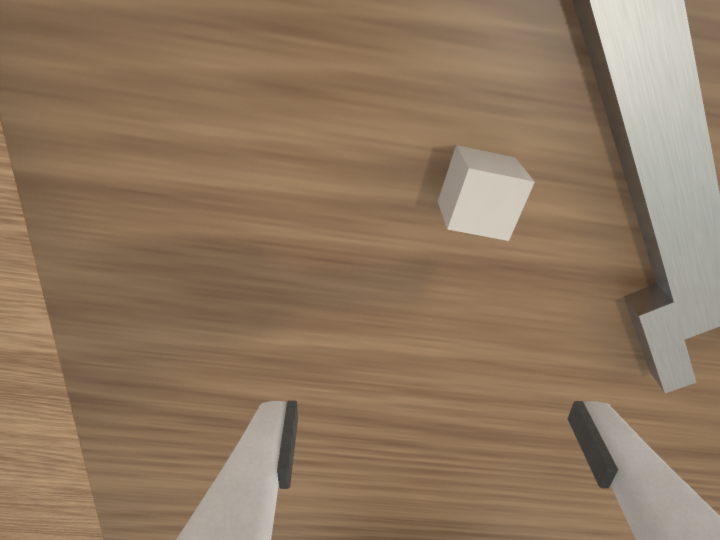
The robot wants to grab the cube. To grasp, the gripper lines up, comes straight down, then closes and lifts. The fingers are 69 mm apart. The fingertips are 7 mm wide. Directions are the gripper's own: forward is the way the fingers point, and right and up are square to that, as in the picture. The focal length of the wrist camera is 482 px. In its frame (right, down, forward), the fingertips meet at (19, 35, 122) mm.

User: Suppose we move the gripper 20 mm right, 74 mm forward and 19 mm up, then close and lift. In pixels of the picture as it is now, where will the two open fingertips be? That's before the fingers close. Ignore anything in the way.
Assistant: (369, 211) and (559, 213)

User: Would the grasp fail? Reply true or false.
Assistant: false
